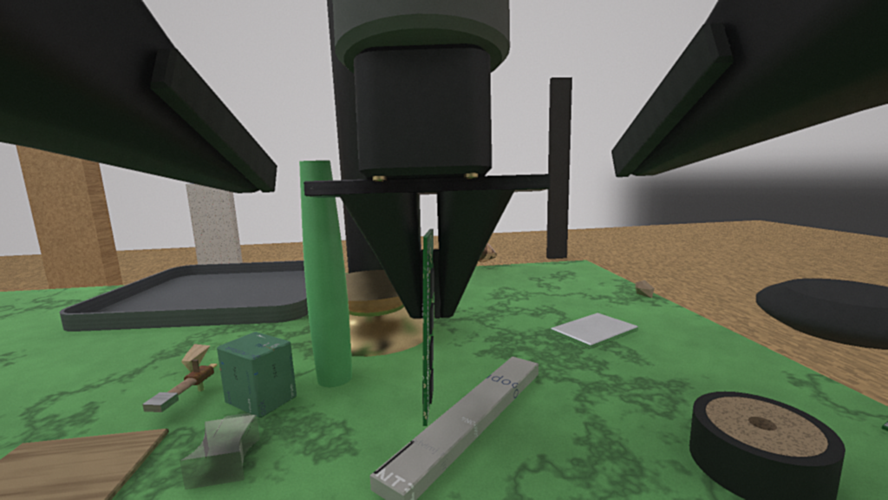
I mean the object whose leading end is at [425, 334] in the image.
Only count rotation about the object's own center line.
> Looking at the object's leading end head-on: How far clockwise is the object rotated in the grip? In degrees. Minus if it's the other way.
2
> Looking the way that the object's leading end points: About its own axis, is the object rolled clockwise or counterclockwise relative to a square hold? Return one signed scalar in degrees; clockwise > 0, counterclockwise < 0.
-2
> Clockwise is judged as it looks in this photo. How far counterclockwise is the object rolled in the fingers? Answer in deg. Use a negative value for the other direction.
-2
